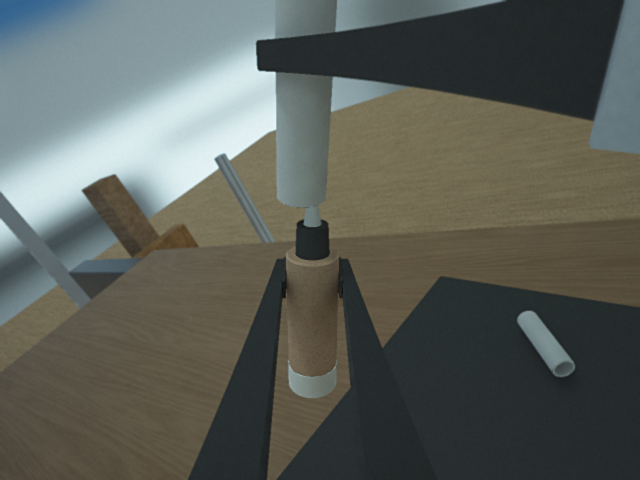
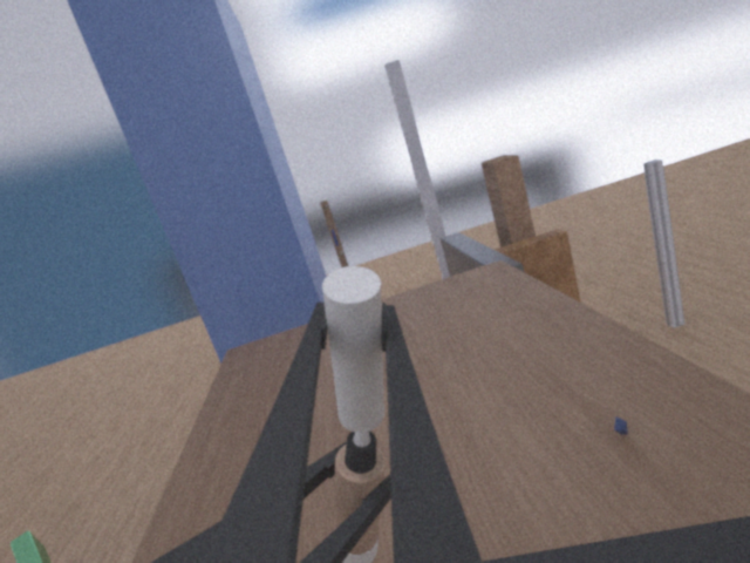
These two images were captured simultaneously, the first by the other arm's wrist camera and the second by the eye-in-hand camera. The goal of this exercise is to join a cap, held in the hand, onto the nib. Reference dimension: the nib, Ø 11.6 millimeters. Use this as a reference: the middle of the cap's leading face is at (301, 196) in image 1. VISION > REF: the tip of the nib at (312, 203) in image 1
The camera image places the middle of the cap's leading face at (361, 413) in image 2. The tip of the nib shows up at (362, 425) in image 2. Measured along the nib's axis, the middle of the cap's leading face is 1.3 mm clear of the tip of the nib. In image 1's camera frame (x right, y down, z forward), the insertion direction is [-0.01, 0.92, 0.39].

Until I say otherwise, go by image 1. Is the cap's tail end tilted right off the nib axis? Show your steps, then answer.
Leading end at (301, 196)
50 mm back along its center line: (305, 24)
If it were straight, that would be at (299, 23)
The difference has a component of 6.1 px right
At about 3.71 px/mm, that's 6.1 / 3.71 = 1.6 mm
Its tail end leans asin(1.6 / 50) = 2° that way, so its leading end points left
Answer: yes
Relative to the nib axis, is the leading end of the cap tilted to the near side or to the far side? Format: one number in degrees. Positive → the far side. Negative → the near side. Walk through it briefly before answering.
If it were straight, the cap would be seen about 73° from end-on
It's seen about 64° from end-on
Its tail end leans 73 - 64 = 9° to the near side, so its leading end points to the far side
Answer: 9
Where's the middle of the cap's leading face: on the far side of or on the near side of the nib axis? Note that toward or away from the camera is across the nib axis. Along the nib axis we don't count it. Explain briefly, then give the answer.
Image 1: leading end at (301, 196), nib at (312, 203)
Image 2: leading end at (361, 413), nib at (362, 425)
Let g be the gap along the axis, d the offset away from image 1's camera, and s the offset to the right in image 1
s ≈ -3.6 mm
In image 1 it looks 2.1 mm out along the axis: 0.95 g + 0.31 d = 2.1
In image 2 it looks -0.7 mm across the axis (right is positive): 0.69 d + 0.73 s = -0.7
Solving: g = 1.3 mm, d = 2.8 mm
Answer: far side
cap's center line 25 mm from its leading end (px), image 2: (357, 364)
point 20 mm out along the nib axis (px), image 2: (365, 382)
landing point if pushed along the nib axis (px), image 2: (361, 415)
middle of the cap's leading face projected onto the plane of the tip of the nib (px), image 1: (301, 200)
